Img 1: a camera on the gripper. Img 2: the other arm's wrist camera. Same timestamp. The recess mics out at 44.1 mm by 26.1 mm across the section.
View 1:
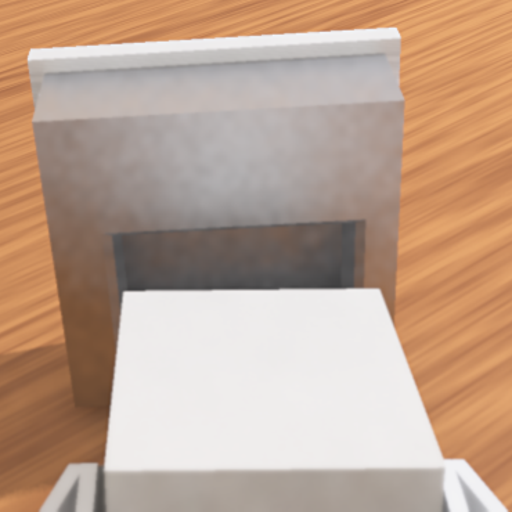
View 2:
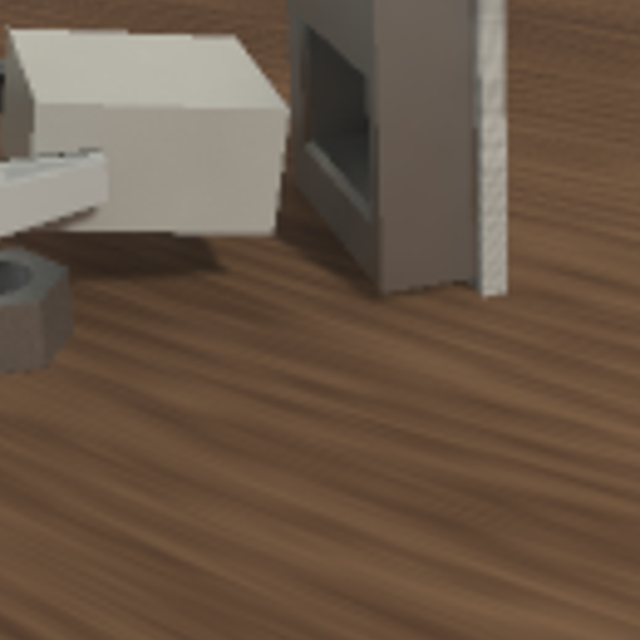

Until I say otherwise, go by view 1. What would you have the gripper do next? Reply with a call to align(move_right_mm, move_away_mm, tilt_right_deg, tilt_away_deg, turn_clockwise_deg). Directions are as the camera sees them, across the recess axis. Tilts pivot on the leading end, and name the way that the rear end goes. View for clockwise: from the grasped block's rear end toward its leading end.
align(-1.6, -0.8, -1, 9, -3)
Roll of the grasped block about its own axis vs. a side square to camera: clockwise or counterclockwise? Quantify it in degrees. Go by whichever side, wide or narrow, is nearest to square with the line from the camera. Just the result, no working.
clockwise, 6°
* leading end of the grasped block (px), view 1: (250, 354)
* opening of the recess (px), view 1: (236, 292)
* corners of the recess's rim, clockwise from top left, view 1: (111, 240), (356, 227), (354, 340), (124, 352)
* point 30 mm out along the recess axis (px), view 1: (245, 406)
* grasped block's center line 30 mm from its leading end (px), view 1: (263, 465)
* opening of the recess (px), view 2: (333, 114)
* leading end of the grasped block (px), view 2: (253, 131)
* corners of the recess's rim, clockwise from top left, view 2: (300, 23), (364, 83), (368, 214), (305, 141)
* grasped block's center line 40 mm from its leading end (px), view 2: (51, 125)
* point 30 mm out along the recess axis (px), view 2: (185, 133)
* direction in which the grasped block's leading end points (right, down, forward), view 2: [0.97, 0.06, 0.23]
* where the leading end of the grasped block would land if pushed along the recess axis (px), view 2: (335, 120)
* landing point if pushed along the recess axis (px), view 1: (245, 294)
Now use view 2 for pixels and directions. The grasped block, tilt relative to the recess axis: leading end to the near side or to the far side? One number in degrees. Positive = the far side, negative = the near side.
3
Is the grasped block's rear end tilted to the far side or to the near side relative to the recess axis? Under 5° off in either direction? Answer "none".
none
